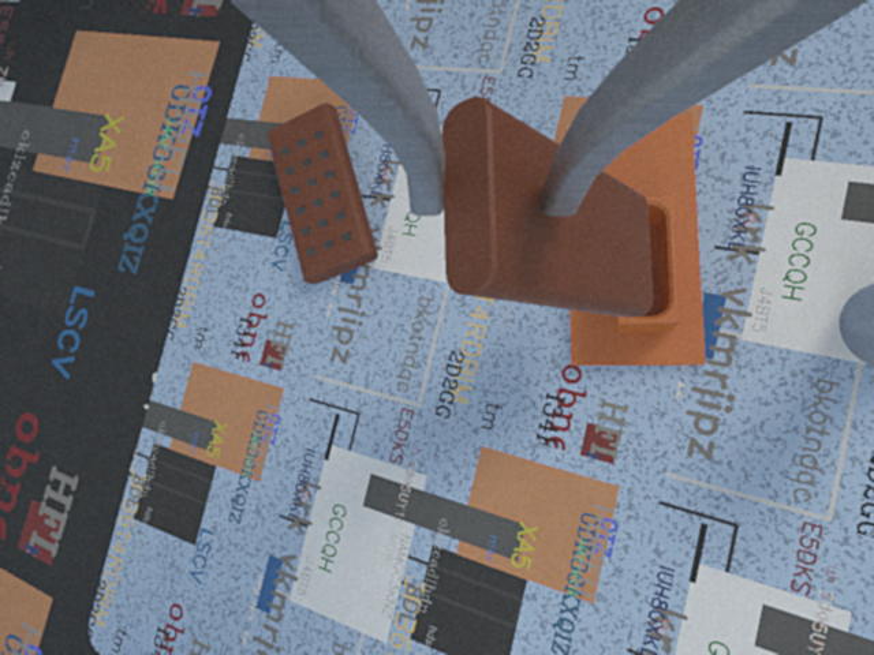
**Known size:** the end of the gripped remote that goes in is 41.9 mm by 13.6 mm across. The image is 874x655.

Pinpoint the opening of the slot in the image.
[645, 259]
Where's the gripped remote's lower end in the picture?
[630, 255]
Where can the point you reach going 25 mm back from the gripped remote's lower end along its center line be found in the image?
[598, 243]
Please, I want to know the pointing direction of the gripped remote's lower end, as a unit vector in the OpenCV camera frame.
[0.66, 0.04, 0.75]
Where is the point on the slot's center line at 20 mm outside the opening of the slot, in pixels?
[649, 244]
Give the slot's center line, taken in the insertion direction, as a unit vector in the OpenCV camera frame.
[0.30, 0.13, 0.95]
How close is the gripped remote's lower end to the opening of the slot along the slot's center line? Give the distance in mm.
Unclear when looking along the axis: roughly 12 to 35 mm. A look from the side would help.
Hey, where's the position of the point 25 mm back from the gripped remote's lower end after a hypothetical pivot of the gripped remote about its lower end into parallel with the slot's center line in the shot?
[634, 233]
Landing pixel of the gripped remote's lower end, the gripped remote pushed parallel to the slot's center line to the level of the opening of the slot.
[627, 275]
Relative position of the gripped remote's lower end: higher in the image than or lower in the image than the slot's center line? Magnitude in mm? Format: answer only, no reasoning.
lower, 6.0 mm
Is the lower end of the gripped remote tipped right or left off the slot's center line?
right
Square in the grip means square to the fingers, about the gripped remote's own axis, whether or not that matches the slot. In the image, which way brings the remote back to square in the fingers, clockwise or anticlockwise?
clockwise
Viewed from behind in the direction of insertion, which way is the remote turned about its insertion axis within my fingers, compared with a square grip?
Anticlockwise
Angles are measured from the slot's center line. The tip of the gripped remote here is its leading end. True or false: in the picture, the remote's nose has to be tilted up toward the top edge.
False
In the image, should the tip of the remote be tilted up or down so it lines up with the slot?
down
